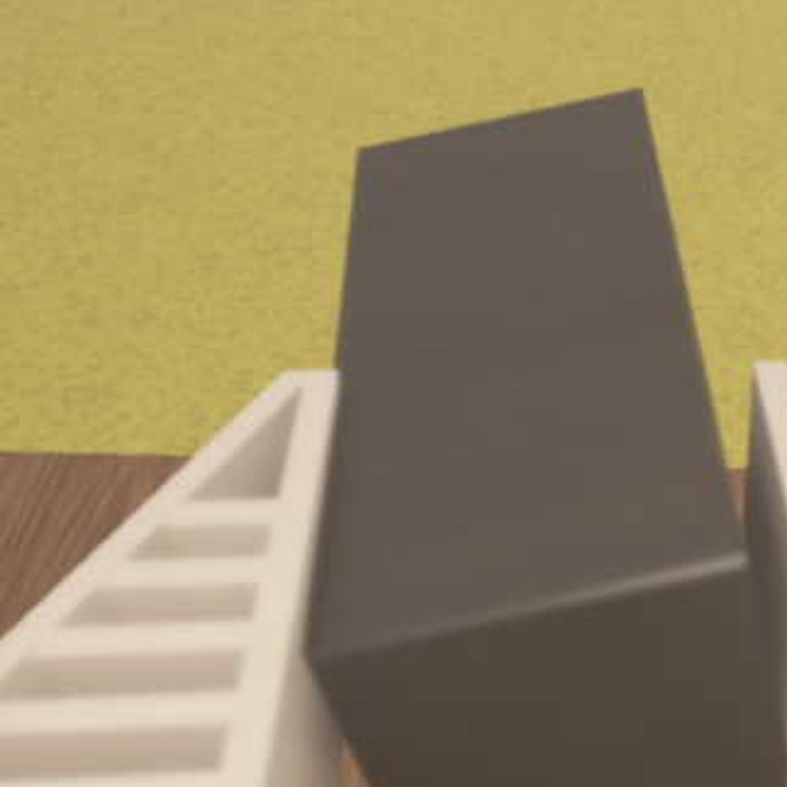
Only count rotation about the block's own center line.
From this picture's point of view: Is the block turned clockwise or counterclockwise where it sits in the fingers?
counterclockwise
